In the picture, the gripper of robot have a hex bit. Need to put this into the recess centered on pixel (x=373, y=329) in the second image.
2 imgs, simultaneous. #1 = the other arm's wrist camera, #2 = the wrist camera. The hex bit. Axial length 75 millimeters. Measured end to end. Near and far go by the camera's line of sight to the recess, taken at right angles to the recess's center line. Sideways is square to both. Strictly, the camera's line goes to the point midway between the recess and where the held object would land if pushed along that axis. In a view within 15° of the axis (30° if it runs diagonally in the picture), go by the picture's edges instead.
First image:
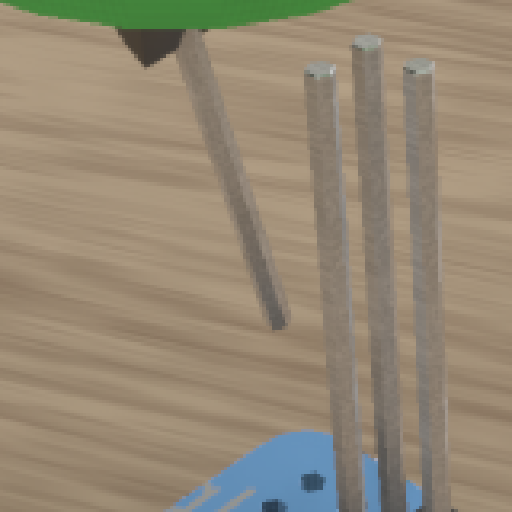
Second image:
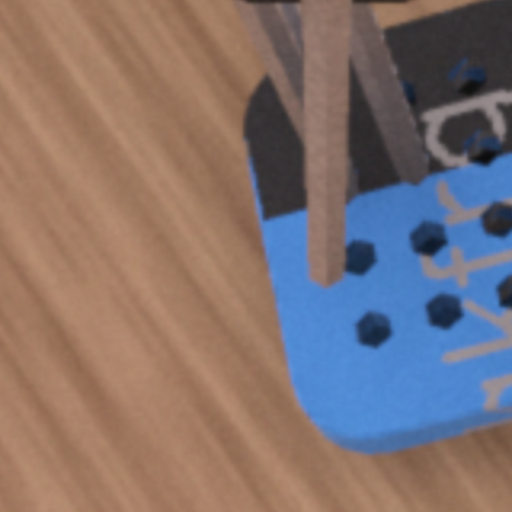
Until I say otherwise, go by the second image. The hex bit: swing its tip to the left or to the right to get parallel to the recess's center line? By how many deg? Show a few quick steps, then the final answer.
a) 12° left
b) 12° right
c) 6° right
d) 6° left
Tip at (326, 270)
30 mm back along its center line: (326, 84)
If it were straight, that would be at (236, 105)
The difference has a component of 89.2 px to the right
At about 14.92 px/mm, that's 89.2 / 14.92 = 6.0 mm
Its top leans asin(6.0 / 30) = 12° that way, so its tip points to the left
=> b
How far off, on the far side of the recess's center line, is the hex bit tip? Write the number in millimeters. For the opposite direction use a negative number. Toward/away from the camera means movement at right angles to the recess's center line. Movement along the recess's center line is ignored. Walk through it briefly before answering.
The second image: tip at (326, 270), recess at (373, 329)
The first image: tip at (279, 321), recess at (311, 481)
Let g be the gap along the axis, d the offset away from the second image's camera, and s the offset to the right in the second image
s ≈ -1.2 mm
In the second image it looks 6.1 mm out along the axis: 0.38 g + 0.92 d + 0.01 s = 6.1
In the first image it looks 19.8 mm out along the axis: 0.74 g - 0.37 d - 0.56 s = 19.8
Solving: g = 24.2 mm, d = -3.3 mm
=> -3.3
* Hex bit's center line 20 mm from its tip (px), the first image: (241, 205)
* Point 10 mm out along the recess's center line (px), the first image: (306, 422)
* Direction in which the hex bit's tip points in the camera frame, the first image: [0.24, 0.68, 0.70]
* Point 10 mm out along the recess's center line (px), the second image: (353, 291)
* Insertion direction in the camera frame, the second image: [0.20, 0.15, 0.97]
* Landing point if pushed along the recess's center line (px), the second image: (378, 365)
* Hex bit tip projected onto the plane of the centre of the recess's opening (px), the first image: (293, 468)
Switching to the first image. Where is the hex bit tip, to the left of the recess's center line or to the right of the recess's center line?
Left
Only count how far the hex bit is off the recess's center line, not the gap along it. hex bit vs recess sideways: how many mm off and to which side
2.2 mm, left
